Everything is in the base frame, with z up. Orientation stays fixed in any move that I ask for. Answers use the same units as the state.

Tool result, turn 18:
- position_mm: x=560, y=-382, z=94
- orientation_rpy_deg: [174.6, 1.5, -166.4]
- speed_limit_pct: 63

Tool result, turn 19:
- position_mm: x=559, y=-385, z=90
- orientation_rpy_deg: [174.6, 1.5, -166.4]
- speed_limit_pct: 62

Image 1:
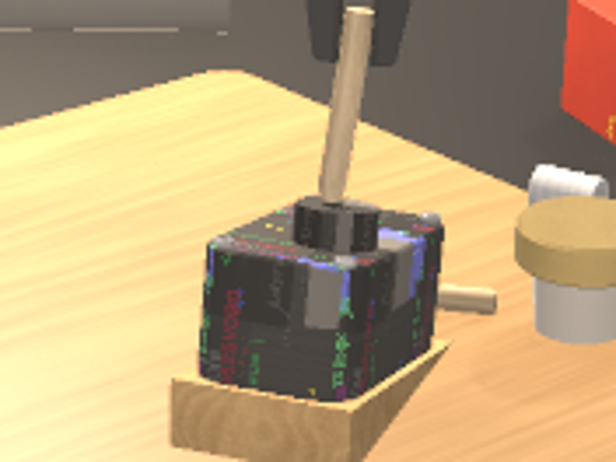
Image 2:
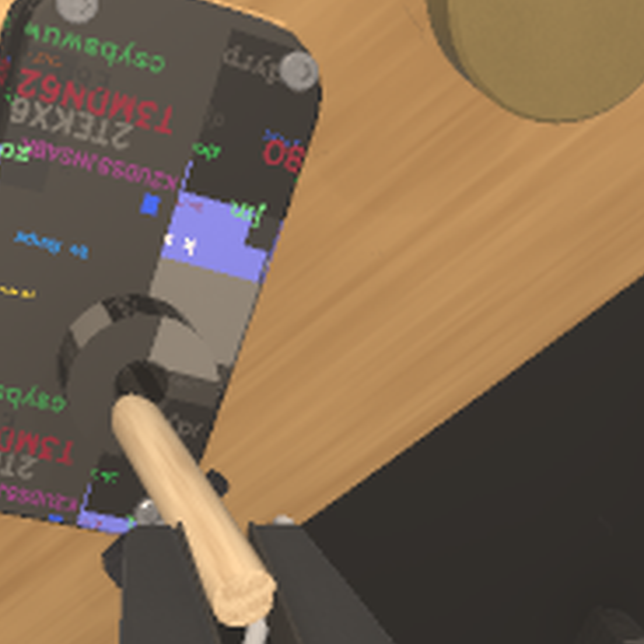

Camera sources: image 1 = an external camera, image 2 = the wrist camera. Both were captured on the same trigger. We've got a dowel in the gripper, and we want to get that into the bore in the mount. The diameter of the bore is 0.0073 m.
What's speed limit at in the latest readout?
62%
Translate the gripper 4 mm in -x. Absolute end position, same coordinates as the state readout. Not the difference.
x=555, y=-385, z=90
